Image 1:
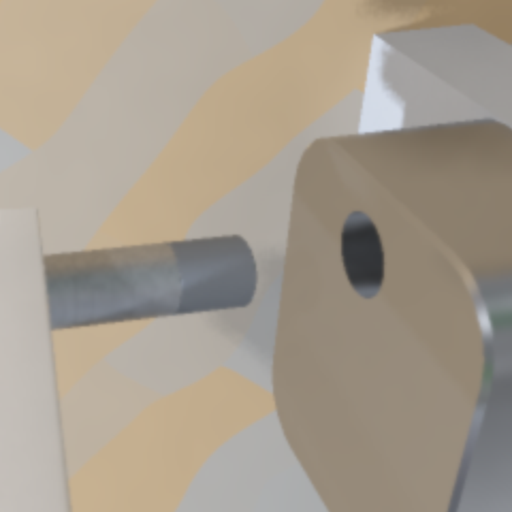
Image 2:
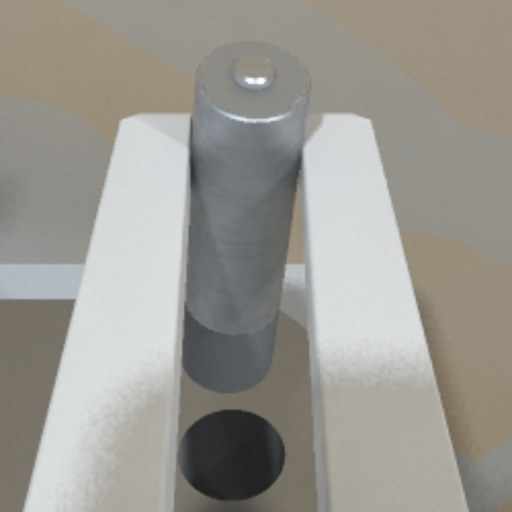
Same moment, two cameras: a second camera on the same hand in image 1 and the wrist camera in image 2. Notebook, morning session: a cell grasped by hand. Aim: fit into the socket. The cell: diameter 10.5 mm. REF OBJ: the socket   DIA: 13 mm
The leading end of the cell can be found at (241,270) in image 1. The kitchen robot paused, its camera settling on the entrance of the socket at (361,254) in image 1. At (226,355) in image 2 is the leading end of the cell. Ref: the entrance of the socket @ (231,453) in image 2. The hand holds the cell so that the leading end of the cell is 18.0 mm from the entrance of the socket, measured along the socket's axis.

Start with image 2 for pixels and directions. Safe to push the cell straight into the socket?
Not yet. Tilt the cell's rear end 3.7° left and 3.8° farther from the camera, pivoting on its tip. Then guide it straight in.

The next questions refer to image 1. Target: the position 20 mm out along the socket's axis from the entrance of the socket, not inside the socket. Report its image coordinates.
(231,272)

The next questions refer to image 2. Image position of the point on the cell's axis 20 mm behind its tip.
(237,244)

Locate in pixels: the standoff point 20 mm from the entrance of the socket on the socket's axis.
(230,350)

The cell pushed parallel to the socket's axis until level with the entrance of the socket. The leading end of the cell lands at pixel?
(227,448)

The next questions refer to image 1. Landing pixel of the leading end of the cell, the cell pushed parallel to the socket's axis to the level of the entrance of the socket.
(358,254)
